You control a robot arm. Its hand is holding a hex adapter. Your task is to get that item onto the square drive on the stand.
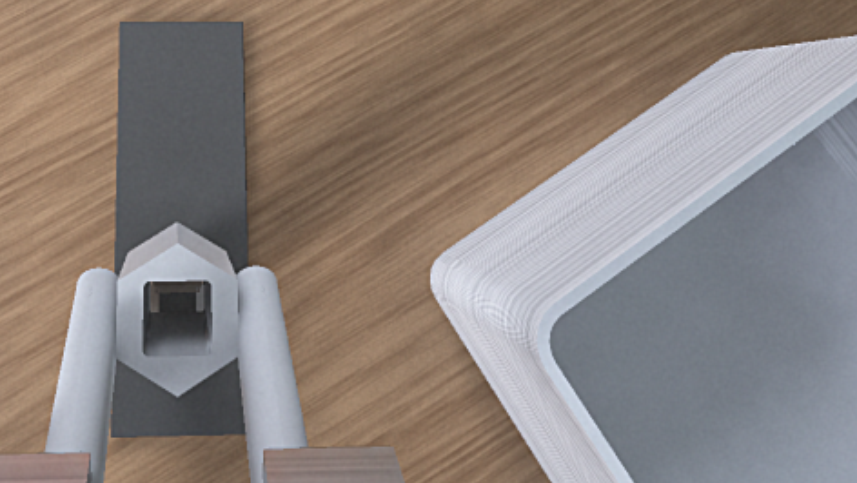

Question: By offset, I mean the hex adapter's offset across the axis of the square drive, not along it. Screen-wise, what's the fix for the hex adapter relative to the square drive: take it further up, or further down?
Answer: Take it further down on the screen.
